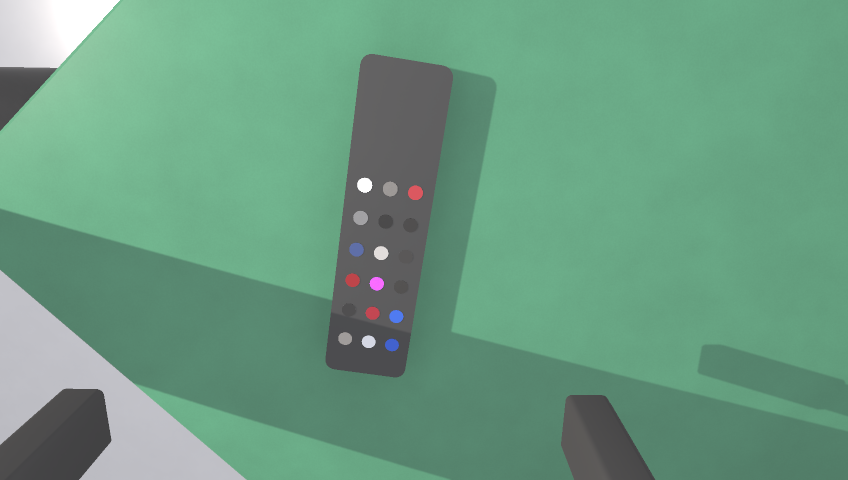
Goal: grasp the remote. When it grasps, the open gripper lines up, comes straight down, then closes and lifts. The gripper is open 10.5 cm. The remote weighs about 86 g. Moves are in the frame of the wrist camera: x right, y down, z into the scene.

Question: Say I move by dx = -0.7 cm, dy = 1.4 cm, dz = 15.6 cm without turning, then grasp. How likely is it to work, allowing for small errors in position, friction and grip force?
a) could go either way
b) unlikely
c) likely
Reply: a

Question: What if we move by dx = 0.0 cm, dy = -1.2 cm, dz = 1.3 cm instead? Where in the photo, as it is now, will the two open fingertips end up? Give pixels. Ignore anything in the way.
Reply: (137, 354) and (550, 359)

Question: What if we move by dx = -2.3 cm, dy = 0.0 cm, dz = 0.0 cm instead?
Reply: (10, 416) and (466, 421)

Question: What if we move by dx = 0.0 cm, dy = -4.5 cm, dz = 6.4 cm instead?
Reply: (214, 228) and (516, 233)

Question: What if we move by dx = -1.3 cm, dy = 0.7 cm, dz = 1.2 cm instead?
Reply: (84, 428) and (498, 433)

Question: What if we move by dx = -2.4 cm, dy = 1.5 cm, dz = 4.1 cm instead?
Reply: (106, 421) and (451, 425)

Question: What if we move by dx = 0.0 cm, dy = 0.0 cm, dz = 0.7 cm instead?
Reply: (124, 407) and (555, 412)

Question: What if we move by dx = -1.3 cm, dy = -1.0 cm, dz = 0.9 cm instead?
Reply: (75, 365) and (500, 370)

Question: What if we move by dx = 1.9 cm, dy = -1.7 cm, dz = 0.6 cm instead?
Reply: (199, 339) and (633, 345)
